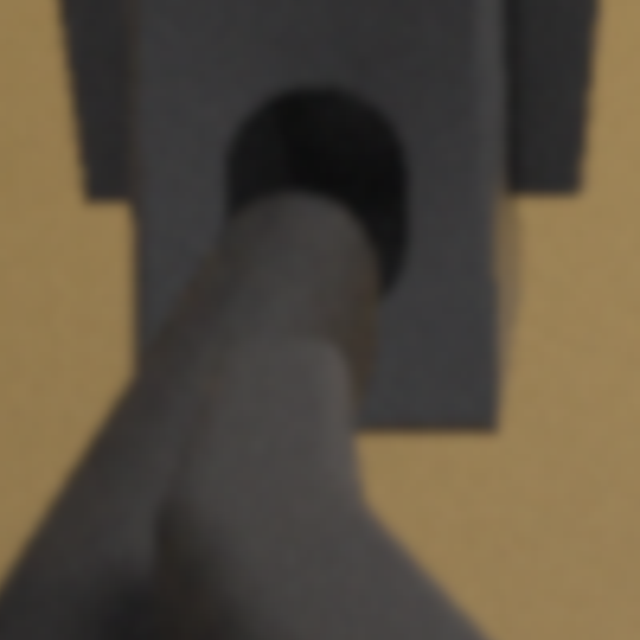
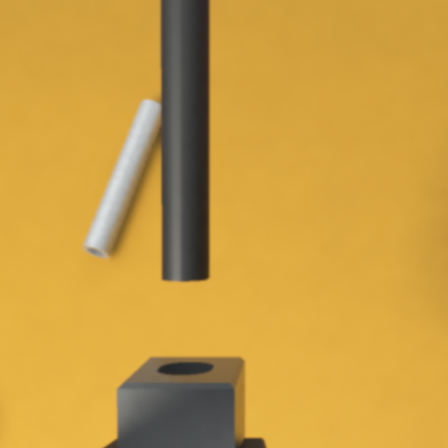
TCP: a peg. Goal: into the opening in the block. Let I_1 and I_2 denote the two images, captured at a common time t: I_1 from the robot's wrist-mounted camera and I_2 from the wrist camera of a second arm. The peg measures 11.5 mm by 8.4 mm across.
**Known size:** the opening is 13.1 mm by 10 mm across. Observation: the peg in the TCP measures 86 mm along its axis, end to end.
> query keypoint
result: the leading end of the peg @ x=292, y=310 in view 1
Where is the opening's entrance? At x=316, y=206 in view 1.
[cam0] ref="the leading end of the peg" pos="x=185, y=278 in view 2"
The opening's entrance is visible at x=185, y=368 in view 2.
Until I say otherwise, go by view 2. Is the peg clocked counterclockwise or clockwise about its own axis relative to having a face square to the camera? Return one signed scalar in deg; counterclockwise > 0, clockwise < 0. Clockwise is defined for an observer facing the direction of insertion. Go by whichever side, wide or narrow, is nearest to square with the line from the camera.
-8

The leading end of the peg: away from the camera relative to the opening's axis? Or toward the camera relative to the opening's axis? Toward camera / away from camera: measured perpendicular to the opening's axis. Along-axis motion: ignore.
away

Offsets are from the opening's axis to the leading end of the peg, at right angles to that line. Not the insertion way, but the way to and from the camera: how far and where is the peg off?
2.0 mm too far from the camera

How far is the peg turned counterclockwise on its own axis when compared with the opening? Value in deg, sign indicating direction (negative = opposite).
0

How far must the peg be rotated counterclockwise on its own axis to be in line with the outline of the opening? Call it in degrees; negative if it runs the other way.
0

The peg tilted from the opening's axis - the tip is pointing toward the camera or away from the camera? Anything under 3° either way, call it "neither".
neither

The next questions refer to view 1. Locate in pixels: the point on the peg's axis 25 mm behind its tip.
x=237, y=423

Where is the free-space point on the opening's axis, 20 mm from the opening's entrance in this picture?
x=283, y=285

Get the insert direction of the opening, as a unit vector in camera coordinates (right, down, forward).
[0.00, 0.02, 1.00]

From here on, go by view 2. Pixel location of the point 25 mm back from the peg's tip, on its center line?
x=185, y=143

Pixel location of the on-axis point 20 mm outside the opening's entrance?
x=184, y=260

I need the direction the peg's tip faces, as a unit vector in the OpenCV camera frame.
[-0.01, 1.00, 0.08]

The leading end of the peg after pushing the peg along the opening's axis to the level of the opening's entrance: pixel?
x=186, y=366

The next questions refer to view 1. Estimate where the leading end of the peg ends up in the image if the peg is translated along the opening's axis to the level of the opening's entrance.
x=319, y=243

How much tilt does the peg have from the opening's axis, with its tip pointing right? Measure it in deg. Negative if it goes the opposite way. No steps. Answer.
1
